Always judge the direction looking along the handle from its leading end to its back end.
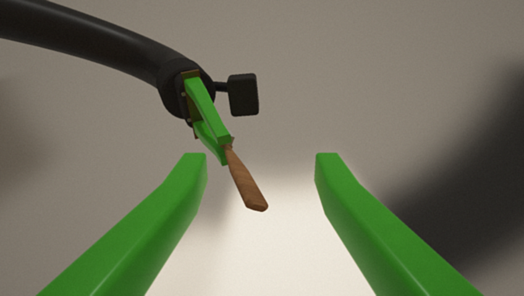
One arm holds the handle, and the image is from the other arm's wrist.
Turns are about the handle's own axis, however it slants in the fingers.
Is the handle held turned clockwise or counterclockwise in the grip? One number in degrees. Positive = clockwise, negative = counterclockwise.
30
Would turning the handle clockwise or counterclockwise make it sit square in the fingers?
counterclockwise
